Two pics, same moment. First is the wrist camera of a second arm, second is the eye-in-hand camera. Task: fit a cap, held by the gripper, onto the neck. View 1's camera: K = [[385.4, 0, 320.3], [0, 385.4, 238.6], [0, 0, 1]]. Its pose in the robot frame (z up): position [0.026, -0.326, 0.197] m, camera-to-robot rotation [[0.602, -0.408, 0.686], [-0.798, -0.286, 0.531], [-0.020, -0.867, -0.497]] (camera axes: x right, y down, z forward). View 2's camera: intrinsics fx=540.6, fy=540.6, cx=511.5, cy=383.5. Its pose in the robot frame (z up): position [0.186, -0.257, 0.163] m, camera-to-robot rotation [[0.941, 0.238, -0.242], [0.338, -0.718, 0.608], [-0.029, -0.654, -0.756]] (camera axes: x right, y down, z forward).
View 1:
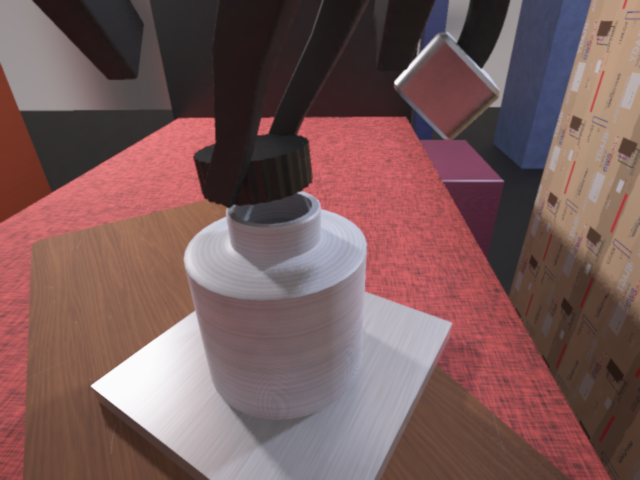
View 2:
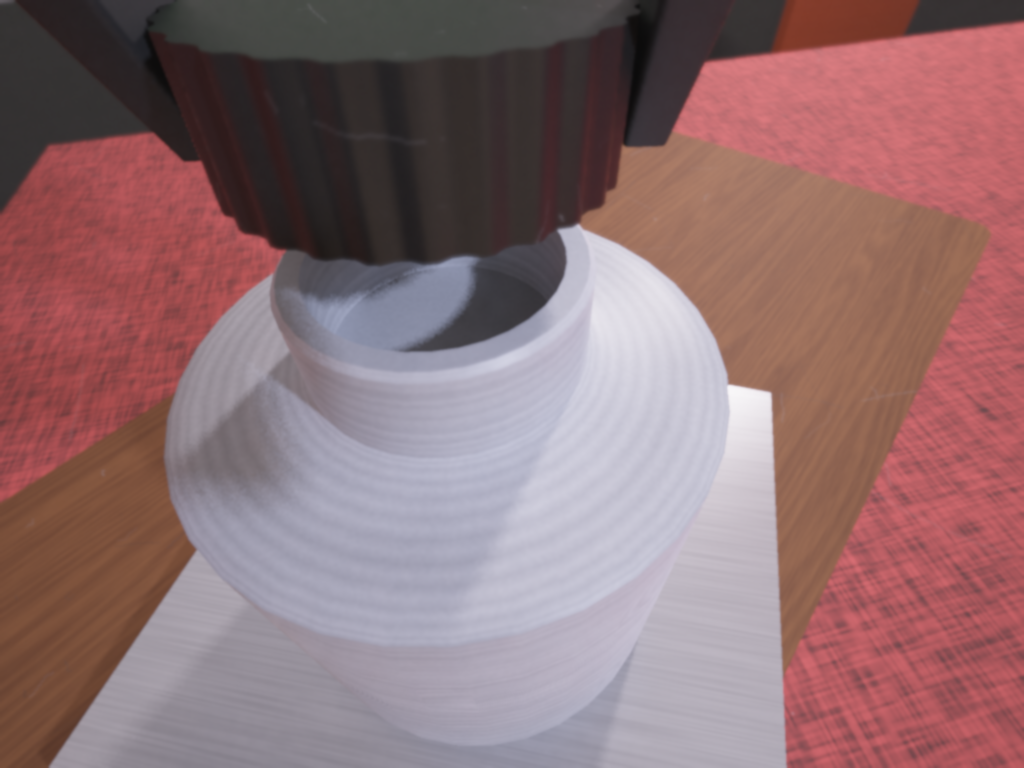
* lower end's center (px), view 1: [258, 184]
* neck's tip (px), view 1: [273, 206]
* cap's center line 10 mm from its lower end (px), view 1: [254, 164]
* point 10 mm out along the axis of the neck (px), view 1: [271, 187]
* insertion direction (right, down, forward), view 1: [0.02, 0.87, 0.50]
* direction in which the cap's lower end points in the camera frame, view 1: [0.10, 0.89, 0.45]
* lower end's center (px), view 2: [423, 161]
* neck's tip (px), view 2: [434, 257]
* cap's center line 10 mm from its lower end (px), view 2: [414, 83]
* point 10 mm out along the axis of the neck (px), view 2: [423, 194]
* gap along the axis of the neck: 11 mm
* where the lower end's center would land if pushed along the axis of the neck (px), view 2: [434, 230]
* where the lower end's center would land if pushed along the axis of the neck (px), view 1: [260, 205]
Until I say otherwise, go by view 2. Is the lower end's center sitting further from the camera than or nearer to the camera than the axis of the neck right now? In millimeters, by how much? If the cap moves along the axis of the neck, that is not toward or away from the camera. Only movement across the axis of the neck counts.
7 mm further
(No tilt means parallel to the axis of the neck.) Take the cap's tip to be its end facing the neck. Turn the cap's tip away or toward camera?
away
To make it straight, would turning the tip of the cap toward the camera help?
No
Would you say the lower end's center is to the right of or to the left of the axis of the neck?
right
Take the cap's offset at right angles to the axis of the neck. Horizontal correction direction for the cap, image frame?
left
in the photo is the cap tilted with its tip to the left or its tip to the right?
left
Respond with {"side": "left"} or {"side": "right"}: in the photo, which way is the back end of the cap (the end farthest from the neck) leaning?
{"side": "right"}
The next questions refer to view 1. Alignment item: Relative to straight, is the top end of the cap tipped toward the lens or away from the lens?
The top end is tipped 4° away from the lens.
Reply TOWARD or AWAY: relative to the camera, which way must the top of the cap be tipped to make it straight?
TOWARD
